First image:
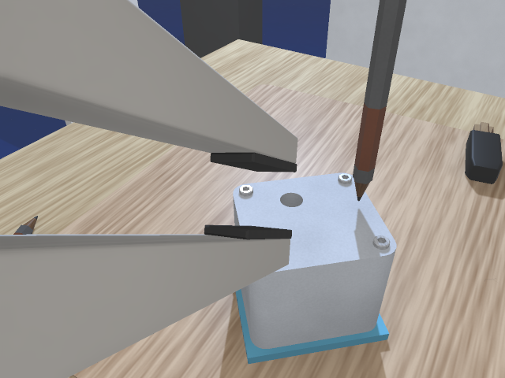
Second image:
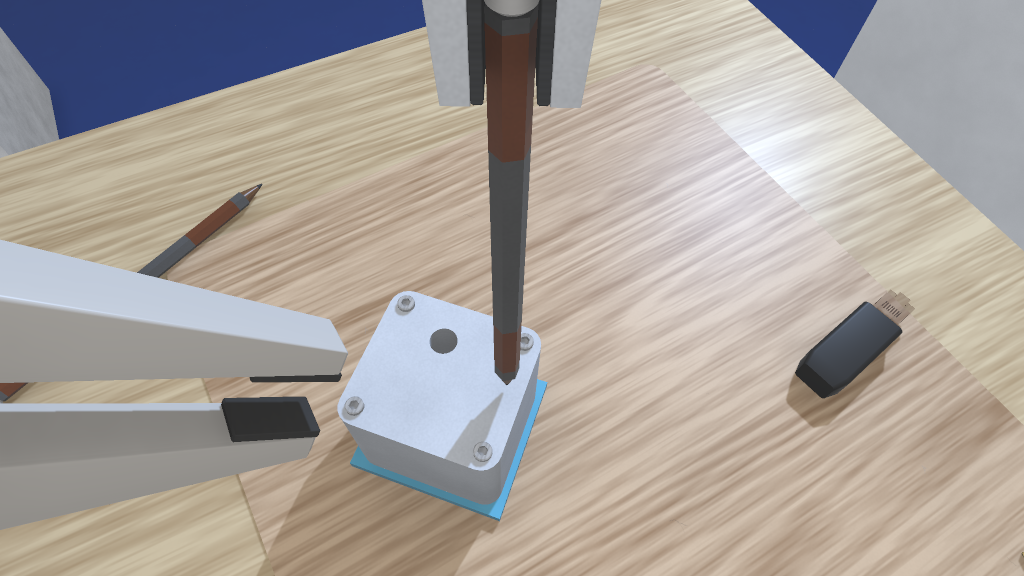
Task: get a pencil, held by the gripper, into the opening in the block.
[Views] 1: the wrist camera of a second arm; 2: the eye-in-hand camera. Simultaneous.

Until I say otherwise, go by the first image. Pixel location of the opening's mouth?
(291, 199)
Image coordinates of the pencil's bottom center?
(358, 200)
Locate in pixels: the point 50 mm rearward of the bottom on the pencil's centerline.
(379, 77)
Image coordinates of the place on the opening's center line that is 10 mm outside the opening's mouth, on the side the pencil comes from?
(292, 179)
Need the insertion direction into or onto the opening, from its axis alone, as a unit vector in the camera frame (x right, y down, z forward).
[0.01, 0.79, 0.61]
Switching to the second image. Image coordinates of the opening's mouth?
(443, 341)
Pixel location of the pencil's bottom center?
(506, 384)
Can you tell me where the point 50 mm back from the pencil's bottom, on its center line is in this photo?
(507, 304)
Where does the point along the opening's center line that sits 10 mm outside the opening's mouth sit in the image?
(440, 326)
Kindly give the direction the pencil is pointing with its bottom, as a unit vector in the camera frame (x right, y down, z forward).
[-0.01, 0.51, 0.86]
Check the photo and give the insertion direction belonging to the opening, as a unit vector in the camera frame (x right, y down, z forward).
[-0.01, 0.51, 0.86]
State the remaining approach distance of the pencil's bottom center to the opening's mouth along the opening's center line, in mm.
2.2 mm
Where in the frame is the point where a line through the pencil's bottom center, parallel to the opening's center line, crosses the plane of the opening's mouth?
(506, 386)
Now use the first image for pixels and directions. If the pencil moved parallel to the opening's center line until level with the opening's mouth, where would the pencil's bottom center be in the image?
(357, 204)
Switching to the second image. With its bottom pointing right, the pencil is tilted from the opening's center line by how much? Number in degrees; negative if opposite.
0
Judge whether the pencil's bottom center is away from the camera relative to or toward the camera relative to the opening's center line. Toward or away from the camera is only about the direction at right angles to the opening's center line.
Toward
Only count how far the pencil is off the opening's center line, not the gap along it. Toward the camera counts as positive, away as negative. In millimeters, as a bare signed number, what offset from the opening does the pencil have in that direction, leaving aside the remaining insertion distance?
17.9
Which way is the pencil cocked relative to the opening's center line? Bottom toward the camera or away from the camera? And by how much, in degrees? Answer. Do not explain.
0°
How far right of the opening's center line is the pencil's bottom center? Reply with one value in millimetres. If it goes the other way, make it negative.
+18.5
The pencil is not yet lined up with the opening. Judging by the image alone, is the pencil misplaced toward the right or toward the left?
Toward the right
